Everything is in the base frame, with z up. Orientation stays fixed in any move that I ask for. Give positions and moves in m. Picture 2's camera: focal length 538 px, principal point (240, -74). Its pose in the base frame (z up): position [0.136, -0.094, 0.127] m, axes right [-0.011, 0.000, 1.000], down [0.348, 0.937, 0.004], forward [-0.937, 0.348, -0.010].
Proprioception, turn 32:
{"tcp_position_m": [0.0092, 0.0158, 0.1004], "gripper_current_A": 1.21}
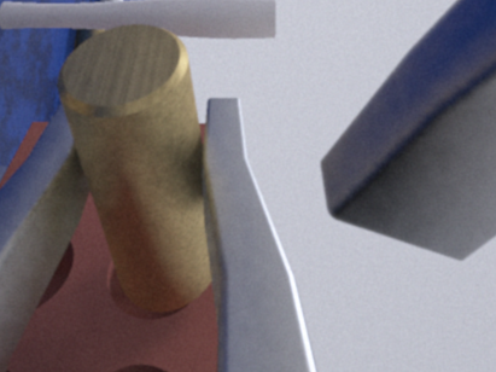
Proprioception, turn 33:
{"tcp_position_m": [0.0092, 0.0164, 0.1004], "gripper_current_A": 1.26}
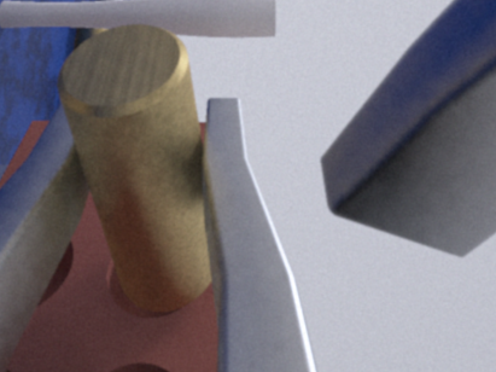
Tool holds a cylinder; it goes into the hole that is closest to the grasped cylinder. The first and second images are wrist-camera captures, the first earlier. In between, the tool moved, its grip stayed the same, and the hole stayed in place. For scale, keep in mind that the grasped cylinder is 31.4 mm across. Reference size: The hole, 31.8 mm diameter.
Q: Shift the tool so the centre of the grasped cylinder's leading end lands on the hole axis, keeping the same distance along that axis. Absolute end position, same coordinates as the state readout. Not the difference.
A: [0.0057, 0.0164, 0.0956]
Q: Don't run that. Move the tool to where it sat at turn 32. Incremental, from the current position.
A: [0.0000, -0.0006, 0.0000]
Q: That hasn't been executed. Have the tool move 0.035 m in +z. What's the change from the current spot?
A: [0.0000, 0.0000, 0.0350]
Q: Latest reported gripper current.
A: 1.26 A
